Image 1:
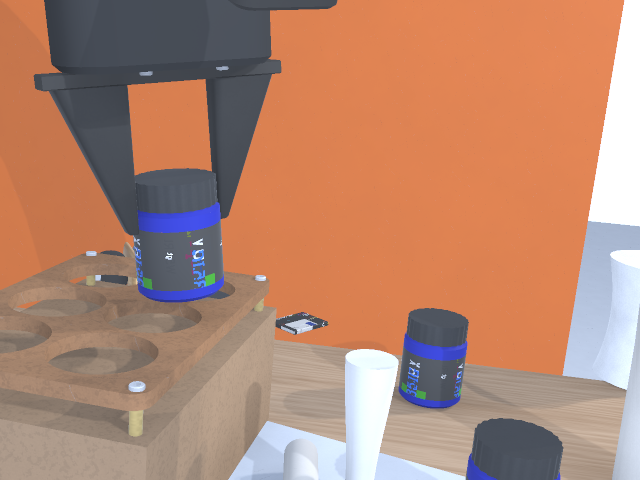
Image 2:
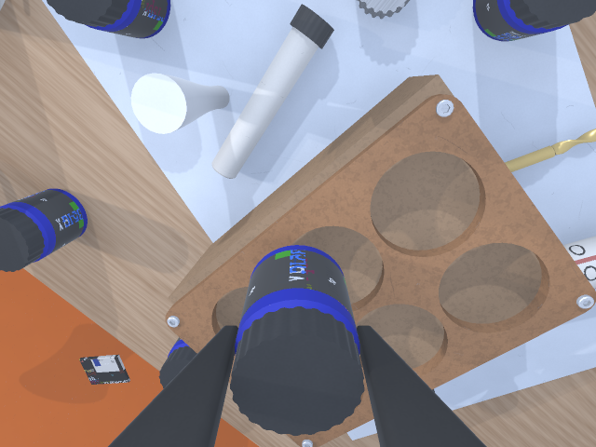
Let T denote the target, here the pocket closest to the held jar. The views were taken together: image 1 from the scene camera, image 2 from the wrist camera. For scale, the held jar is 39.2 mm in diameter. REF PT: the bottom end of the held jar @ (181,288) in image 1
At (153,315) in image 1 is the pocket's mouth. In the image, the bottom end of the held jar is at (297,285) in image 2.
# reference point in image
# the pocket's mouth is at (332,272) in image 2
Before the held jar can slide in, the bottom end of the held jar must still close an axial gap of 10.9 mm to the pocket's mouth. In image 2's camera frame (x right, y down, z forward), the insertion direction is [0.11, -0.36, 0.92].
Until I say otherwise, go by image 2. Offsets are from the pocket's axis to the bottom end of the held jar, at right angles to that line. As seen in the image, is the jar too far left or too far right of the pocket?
Too far left
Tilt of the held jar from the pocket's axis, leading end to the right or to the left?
left
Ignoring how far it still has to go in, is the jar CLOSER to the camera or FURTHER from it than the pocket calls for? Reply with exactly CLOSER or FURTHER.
FURTHER
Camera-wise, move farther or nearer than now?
Nearer
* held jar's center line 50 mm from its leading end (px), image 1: (173,182)
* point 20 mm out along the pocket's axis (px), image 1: (154,273)
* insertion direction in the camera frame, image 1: [-0.08, 0.97, 0.23]
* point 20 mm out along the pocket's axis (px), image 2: (331,298)
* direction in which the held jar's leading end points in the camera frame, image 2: [0.00, -0.38, 0.93]
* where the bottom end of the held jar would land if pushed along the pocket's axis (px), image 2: (300,272)
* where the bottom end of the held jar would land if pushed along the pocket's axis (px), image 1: (180,311)
